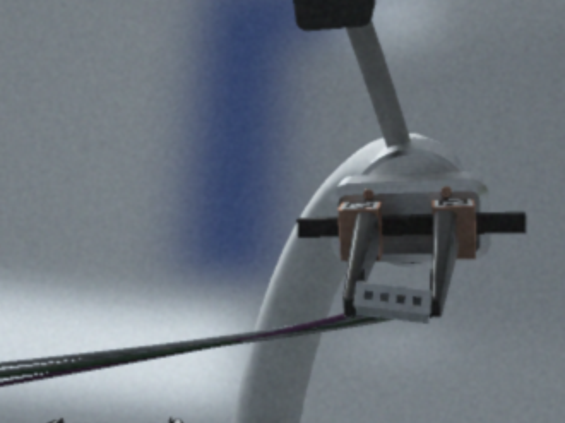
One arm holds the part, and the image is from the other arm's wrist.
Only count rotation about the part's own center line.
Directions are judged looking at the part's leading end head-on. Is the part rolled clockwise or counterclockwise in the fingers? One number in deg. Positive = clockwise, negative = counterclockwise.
7
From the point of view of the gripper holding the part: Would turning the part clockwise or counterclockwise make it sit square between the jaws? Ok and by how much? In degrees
7 deg clockwise
